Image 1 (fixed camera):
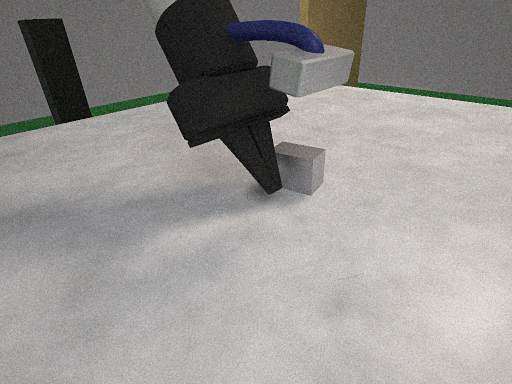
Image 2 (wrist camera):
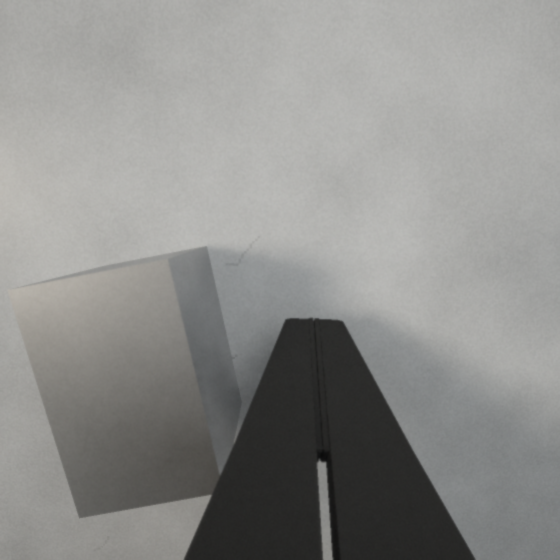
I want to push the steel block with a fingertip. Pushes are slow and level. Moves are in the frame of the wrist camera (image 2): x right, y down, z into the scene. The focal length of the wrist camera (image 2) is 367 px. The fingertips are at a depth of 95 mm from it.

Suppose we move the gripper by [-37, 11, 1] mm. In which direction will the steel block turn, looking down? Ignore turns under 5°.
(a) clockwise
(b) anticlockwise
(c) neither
a

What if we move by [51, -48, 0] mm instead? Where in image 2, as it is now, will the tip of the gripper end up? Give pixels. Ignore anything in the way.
[509, 139]

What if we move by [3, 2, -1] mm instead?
[324, 333]
